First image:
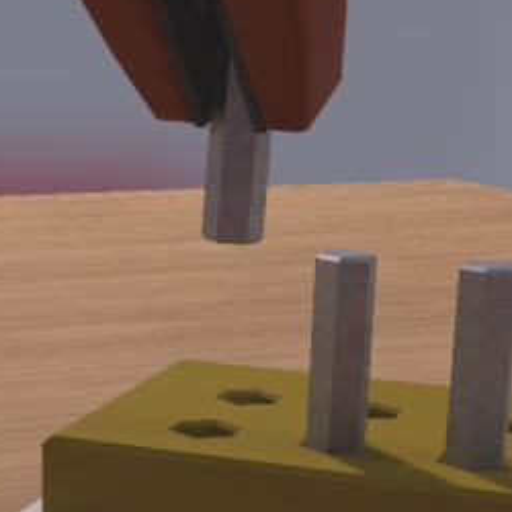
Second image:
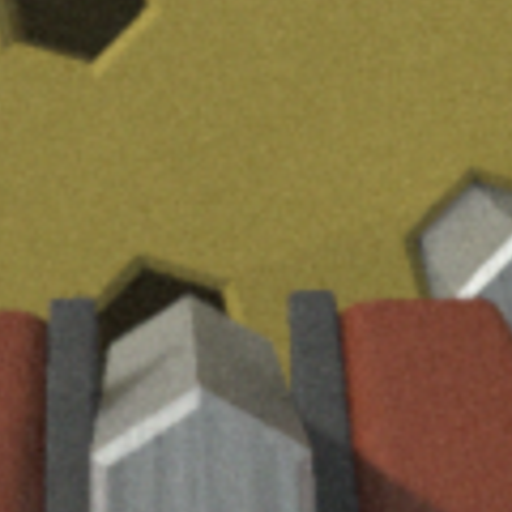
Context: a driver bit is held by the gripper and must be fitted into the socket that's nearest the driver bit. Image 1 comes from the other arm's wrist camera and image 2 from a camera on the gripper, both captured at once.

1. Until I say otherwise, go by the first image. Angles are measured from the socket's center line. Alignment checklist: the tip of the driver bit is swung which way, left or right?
left
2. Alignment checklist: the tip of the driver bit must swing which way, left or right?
right
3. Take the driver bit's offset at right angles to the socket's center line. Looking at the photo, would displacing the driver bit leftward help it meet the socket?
Yes
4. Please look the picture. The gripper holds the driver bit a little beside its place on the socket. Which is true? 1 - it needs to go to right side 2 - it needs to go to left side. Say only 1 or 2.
2
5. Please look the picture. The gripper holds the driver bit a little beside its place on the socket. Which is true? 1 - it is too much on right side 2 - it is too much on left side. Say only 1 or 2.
1
